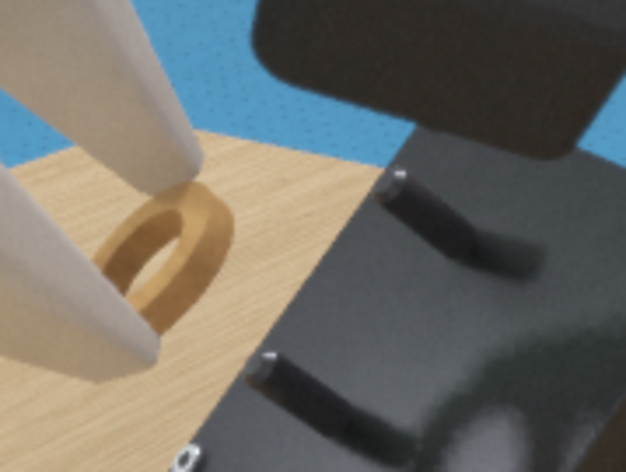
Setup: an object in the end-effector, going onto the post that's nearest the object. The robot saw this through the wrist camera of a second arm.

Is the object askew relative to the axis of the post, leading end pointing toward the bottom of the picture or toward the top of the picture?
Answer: down
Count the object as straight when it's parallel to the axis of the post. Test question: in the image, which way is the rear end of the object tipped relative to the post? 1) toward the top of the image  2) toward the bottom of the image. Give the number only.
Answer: 1
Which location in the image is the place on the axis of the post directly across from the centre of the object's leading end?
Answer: (159, 298)
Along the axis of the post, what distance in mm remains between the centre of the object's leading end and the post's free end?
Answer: 20.9 mm
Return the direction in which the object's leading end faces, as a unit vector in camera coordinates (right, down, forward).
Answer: [0.63, 0.64, 0.44]
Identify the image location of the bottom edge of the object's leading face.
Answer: (100, 353)
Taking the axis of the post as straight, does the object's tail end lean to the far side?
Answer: yes
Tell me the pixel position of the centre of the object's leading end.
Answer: (164, 278)
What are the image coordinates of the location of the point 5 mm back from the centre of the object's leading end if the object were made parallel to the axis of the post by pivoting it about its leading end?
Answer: (140, 262)
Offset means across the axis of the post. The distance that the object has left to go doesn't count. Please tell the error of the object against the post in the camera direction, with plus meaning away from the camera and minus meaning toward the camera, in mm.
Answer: +2.4 mm
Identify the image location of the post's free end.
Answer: (253, 362)
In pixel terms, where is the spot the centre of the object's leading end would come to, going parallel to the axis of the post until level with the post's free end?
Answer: (257, 343)
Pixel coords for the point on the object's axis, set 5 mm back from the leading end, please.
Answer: (141, 259)
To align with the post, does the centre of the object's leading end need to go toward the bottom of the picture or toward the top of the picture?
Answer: down
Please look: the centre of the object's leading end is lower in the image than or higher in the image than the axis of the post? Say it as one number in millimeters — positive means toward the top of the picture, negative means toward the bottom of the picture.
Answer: 2.9
